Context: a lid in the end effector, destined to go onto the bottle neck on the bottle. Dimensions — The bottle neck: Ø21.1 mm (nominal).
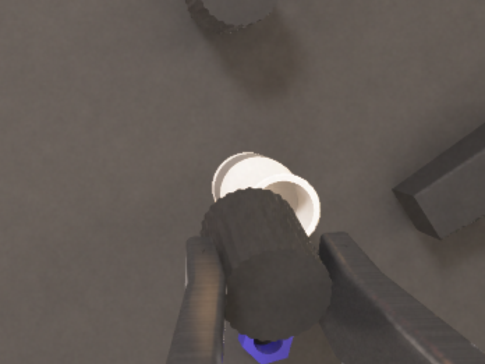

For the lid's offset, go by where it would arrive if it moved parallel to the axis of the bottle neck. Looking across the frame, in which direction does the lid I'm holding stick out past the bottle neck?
To the left.

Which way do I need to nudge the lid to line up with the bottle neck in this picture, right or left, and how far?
Right, 11.7 mm

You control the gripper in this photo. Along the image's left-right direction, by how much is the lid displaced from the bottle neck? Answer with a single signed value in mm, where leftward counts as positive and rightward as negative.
+11.7 mm

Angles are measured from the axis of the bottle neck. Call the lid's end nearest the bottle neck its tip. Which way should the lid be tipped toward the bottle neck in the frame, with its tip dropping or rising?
dropping

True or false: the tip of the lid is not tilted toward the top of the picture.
False

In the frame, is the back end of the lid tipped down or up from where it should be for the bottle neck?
down

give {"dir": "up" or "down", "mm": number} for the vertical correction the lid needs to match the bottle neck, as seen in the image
{"dir": "up", "mm": 3.7}

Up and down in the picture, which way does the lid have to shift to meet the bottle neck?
Up
